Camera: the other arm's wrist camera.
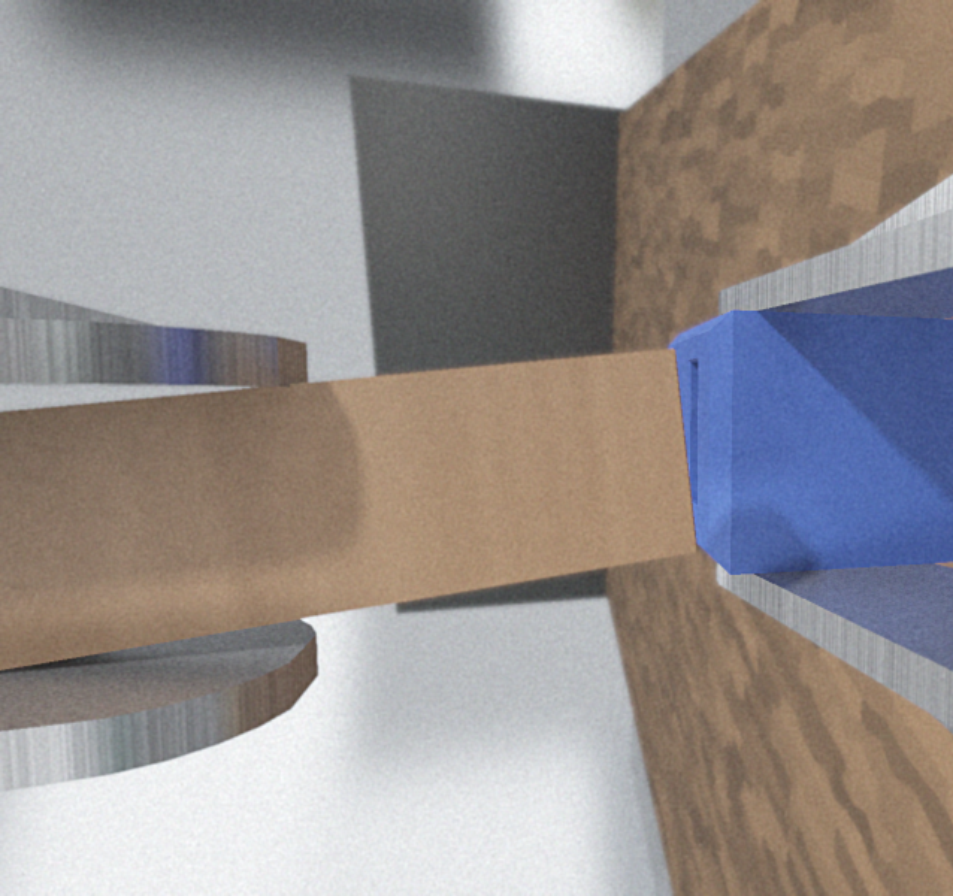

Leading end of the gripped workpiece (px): (681, 449)
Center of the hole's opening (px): (692, 432)
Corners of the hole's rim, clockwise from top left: (688, 362), (697, 359), (696, 505), (687, 499)
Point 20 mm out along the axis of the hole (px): (547, 433)
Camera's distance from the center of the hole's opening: 9.7 cm
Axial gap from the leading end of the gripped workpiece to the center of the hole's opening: 7 mm
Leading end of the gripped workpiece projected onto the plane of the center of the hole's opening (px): (753, 448)
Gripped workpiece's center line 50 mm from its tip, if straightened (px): (68, 455)

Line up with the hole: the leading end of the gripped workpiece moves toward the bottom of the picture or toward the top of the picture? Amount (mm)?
Up, 2 mm

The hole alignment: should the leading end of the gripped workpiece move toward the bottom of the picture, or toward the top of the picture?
Up

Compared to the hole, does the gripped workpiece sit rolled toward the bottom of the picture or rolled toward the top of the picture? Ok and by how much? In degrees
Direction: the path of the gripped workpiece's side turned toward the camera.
0 degrees

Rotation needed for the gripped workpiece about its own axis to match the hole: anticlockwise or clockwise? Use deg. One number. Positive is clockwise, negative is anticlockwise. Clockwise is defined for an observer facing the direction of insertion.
0

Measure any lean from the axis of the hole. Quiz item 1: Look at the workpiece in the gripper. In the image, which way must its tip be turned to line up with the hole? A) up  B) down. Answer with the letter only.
B

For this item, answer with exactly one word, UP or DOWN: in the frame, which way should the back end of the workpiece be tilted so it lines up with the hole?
UP

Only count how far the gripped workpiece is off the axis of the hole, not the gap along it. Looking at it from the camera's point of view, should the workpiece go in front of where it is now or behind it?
behind
